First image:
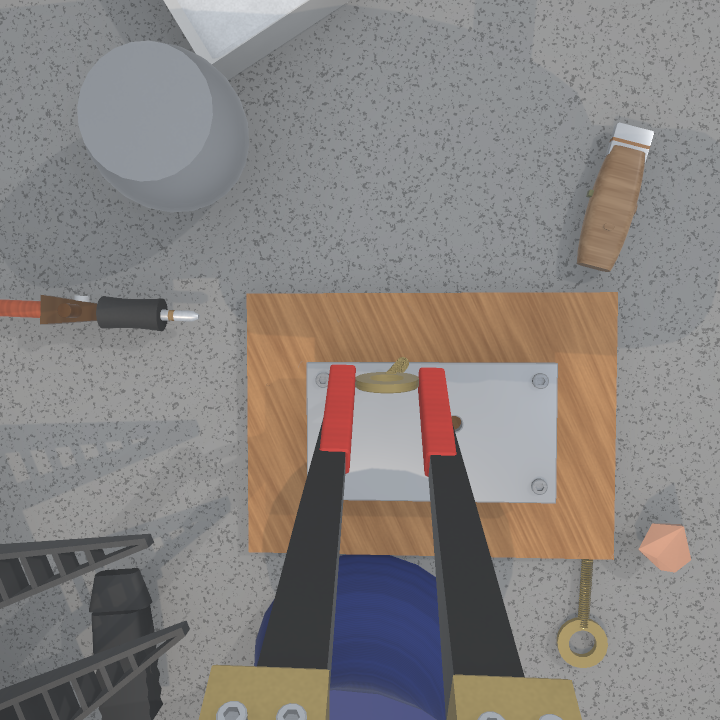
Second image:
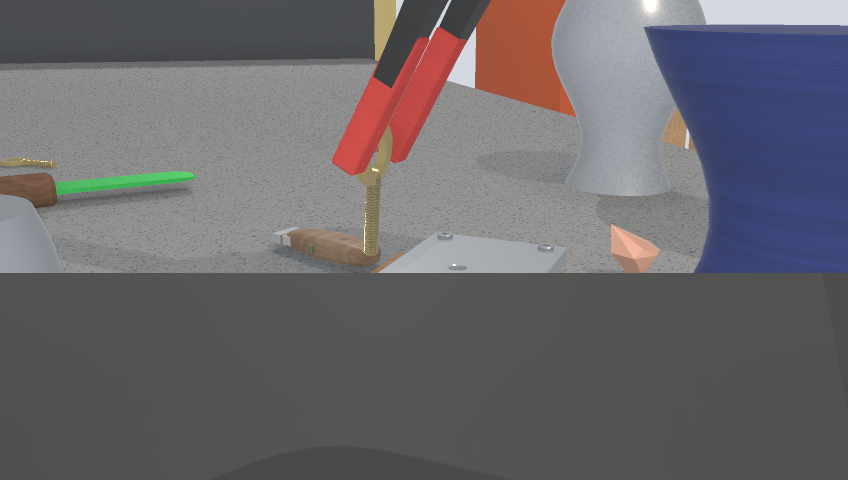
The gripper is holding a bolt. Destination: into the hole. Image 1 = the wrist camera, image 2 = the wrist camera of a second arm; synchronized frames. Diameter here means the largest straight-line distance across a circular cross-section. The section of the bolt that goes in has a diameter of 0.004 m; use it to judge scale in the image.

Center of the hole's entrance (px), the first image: x=454, y=424
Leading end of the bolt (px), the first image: x=403, y=363
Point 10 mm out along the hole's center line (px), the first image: x=456, y=428
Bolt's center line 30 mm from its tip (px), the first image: x=386, y=382
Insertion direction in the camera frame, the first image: [0.06, -0.04, 1.00]
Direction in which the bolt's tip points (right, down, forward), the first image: [0.21, -0.17, 0.96]
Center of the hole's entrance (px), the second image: x=457, y=267
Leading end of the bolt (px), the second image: x=370, y=252
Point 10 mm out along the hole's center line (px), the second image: x=457, y=233
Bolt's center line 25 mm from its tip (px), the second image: x=374, y=168
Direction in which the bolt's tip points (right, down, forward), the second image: [-0.07, 0.89, 0.45]
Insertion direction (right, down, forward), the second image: [0.00, 0.96, 0.29]
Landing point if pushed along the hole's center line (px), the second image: x=371, y=275
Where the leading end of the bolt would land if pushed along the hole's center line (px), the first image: x=403, y=362
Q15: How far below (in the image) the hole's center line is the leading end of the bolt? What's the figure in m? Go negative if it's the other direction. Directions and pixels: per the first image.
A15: -0.0196
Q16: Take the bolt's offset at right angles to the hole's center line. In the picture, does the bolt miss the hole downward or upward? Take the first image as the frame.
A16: It misses upward in the picture.
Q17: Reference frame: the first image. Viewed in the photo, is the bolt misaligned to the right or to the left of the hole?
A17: Left
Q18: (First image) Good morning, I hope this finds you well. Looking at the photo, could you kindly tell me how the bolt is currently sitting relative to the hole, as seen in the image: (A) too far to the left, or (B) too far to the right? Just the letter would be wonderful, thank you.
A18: A
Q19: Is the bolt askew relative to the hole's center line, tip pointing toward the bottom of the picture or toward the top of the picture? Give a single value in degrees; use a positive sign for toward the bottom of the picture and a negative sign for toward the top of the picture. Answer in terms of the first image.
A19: -7
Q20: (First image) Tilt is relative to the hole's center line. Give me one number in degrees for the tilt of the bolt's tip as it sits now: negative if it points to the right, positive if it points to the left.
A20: -8°
